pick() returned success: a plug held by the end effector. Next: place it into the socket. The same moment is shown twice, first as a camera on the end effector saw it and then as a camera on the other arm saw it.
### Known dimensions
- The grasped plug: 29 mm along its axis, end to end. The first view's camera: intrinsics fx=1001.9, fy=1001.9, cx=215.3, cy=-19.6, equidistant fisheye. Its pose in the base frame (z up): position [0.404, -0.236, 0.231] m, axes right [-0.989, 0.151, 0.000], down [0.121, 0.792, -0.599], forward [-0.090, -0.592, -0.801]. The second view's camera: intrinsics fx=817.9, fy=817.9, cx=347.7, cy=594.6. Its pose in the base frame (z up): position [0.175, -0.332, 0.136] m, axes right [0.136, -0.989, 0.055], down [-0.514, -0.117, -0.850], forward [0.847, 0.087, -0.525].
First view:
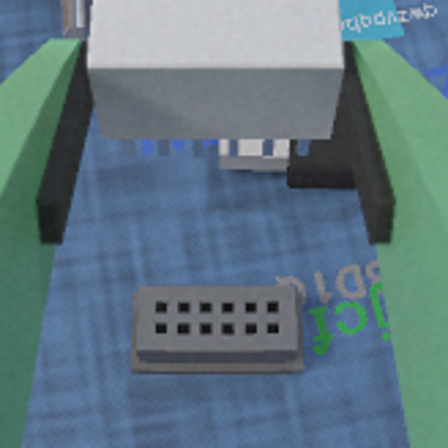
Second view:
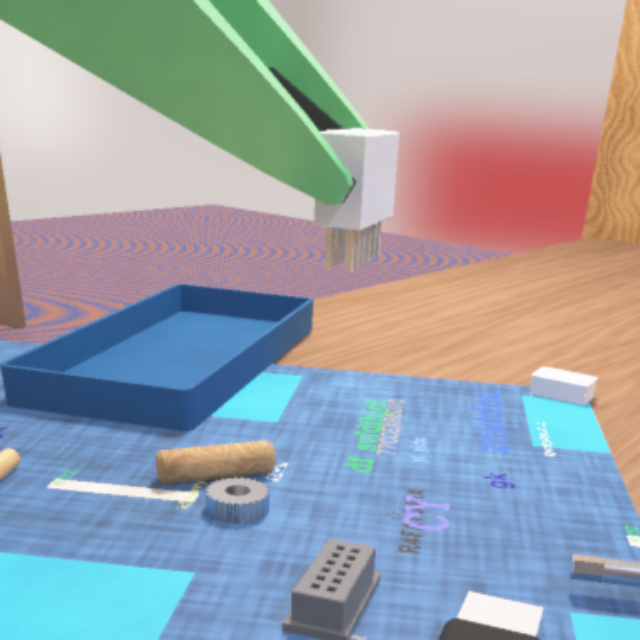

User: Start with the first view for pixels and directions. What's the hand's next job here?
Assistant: It's lined up and straight, so slide it straight in.
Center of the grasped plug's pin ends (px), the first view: (216, 136)
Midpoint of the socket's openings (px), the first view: (217, 318)
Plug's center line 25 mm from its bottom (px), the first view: (215, 44)
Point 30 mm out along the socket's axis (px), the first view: (217, 273)
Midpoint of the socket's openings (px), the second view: (336, 567)
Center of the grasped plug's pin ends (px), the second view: (353, 261)
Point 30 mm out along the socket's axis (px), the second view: (340, 477)
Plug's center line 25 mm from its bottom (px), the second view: (359, 149)
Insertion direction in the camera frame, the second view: [-0.05, 0.85, 0.52]
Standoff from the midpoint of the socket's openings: 88.9 mm
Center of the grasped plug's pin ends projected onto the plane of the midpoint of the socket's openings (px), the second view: (336, 567)
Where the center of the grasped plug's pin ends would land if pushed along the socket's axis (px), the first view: (215, 317)

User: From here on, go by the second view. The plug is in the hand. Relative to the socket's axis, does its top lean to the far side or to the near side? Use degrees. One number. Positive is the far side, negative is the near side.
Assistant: 0
